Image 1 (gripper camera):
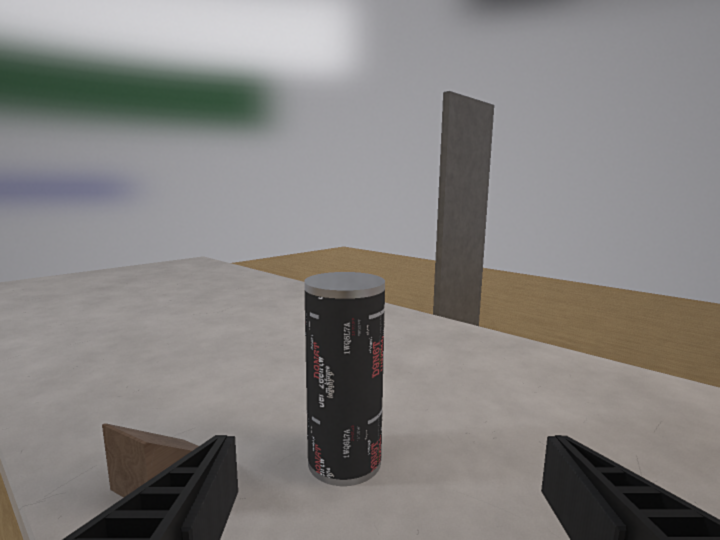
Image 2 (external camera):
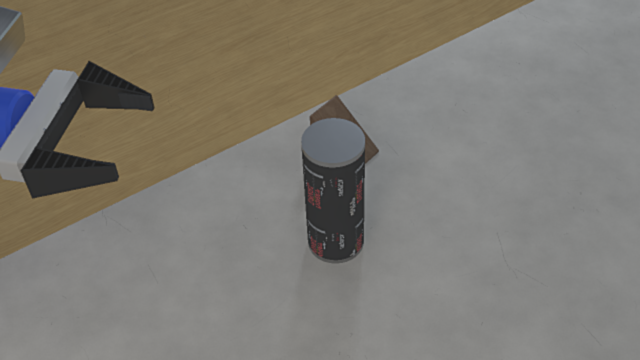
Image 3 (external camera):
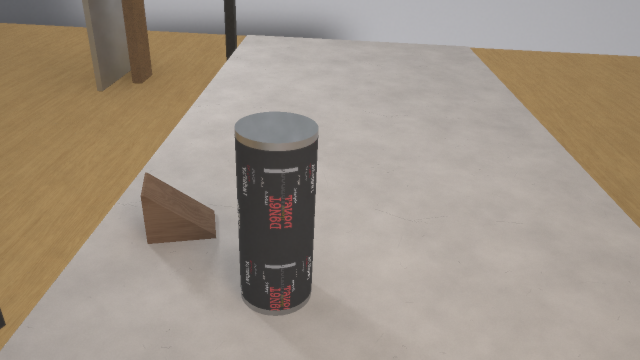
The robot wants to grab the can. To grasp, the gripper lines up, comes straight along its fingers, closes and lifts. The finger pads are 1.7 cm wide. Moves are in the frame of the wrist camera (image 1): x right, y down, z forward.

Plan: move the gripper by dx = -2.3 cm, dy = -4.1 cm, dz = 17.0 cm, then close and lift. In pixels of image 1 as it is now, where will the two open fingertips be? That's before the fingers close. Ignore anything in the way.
[277, 284] and [398, 285]

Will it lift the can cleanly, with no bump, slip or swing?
Yes.
